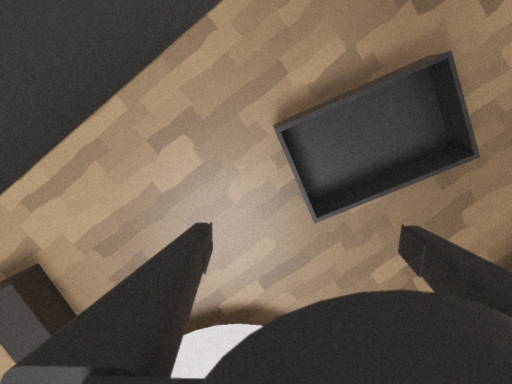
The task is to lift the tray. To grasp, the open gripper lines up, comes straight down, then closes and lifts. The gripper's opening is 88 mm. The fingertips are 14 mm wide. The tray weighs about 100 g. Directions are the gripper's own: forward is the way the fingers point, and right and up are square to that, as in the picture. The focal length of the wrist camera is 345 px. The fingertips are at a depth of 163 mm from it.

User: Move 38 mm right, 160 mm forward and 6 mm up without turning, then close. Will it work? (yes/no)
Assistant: yes
